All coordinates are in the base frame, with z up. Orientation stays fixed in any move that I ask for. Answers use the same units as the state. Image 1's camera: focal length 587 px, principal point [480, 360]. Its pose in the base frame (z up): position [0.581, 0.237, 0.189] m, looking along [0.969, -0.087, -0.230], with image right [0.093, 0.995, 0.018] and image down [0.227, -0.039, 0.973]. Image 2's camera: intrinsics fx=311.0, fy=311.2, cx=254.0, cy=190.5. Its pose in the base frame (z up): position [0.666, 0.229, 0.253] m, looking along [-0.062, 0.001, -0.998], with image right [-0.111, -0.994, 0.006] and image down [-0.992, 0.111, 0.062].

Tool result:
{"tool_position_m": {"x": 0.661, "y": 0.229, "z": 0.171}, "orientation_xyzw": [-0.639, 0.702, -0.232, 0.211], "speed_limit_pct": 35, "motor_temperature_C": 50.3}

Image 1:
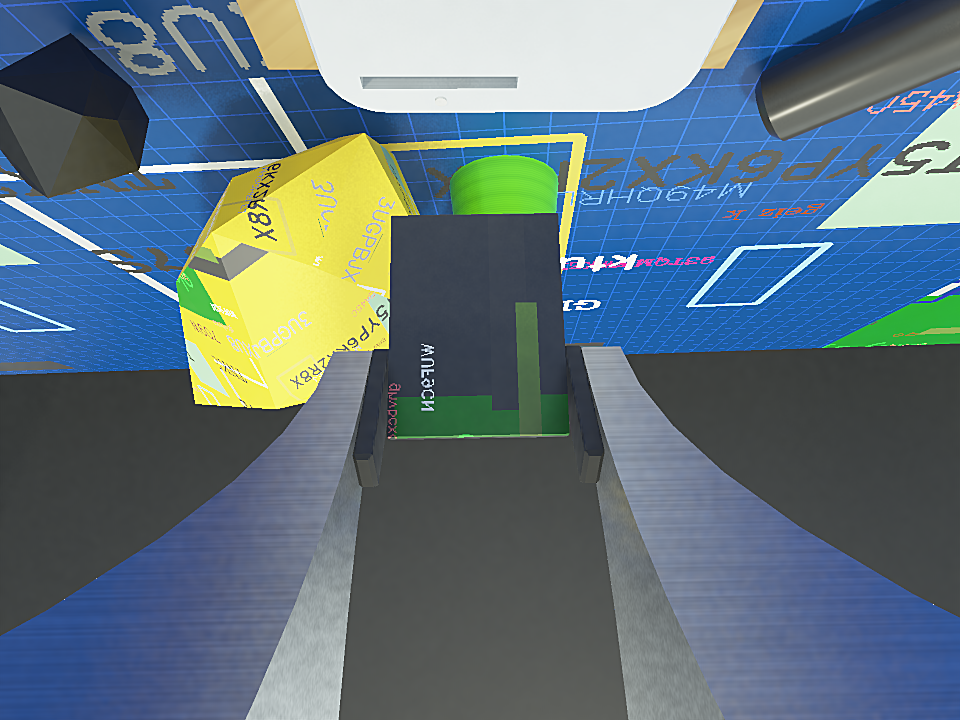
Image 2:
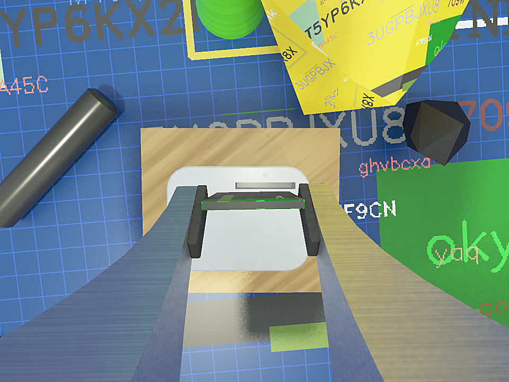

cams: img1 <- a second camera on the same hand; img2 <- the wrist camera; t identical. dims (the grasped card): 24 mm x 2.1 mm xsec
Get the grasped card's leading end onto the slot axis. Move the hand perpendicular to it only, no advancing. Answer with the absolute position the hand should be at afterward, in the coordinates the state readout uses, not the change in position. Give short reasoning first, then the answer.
Now at {"x": 0.661, "y": 0.229, "z": 0.171}
Move by {"x": 0.001, "y": -0.005, "z": 0.000}
x: 0.661 + 0.001 = 0.662
y: 0.229 - 0.005 = 0.224
z: 0.171 + 0.000 = 0.171
Answer: {"x": 0.662, "y": 0.224, "z": 0.171}

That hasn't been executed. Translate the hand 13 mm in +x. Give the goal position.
{"x": 0.674, "y": 0.229, "z": 0.171}
